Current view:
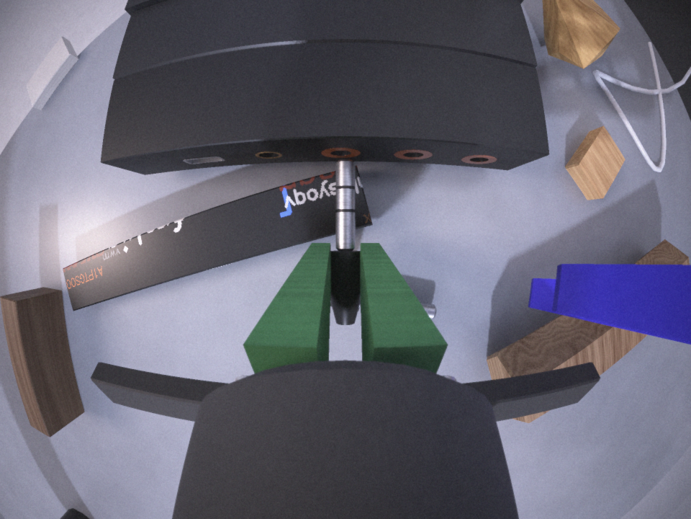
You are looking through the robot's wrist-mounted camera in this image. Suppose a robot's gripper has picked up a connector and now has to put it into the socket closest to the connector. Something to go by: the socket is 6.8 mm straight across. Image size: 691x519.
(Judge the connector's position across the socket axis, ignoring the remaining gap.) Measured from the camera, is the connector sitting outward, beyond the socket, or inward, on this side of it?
Outward
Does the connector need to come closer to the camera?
Yes.
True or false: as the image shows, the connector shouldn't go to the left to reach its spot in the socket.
False
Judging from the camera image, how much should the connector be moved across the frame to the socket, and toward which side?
1.5 mm toward the left
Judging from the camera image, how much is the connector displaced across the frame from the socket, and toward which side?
1.5 mm toward the right
